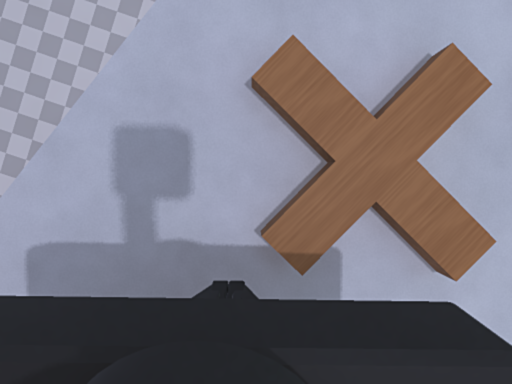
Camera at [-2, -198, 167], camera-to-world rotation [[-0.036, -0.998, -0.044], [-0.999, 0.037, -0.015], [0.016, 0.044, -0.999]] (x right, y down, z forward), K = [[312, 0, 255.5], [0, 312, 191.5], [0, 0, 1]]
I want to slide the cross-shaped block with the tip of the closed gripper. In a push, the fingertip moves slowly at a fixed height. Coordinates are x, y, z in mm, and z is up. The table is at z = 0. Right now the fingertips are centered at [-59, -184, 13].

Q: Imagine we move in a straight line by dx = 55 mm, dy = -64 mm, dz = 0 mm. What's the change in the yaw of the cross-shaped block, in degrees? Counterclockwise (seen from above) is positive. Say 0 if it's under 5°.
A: 0

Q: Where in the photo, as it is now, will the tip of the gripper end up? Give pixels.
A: [353, 177]
